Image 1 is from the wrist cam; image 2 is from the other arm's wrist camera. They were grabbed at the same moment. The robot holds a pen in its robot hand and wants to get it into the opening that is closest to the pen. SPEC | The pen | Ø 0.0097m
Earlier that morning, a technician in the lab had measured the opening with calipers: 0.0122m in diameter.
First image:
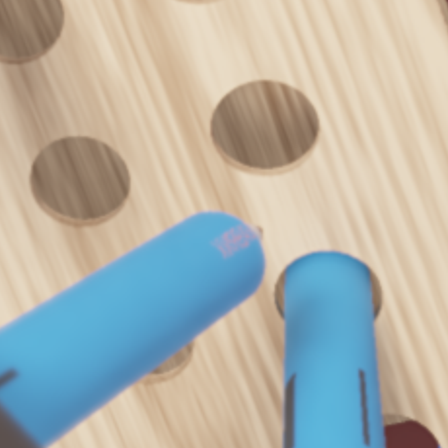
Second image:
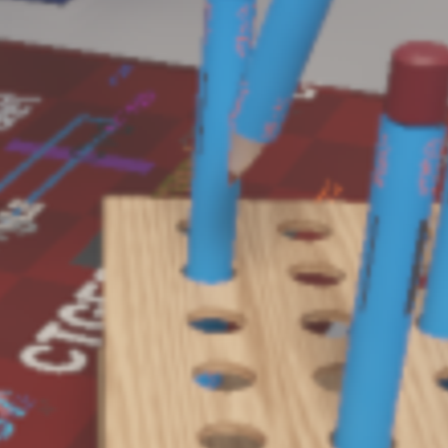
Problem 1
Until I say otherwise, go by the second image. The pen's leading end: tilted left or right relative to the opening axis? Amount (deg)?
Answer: Left, 14°

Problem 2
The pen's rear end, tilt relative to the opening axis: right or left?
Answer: Right
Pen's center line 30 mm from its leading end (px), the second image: x=285, y=41
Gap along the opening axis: 27.8 mm
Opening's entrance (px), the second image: x=215, y=320
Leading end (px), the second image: x=230, y=183
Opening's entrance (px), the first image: x=264, y=128
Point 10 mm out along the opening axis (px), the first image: x=263, y=159
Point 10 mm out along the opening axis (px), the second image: x=219, y=273

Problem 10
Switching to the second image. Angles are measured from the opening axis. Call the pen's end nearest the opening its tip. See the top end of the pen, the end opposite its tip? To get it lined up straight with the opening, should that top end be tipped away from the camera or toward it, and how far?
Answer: Away from the camera, 13 degrees.

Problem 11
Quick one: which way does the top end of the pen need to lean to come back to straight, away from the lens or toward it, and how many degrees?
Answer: Away from the lens, 13°

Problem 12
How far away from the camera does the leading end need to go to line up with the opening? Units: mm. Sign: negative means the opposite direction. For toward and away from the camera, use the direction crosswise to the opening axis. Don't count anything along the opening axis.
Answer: -1.1

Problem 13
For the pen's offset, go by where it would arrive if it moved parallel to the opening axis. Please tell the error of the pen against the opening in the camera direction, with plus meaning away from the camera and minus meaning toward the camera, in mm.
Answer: +1.1 mm
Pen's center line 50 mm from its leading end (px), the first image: x=61, y=361
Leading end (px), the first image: x=258, y=230
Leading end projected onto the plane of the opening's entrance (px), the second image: x=218, y=318
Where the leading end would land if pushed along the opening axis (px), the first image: x=262, y=137
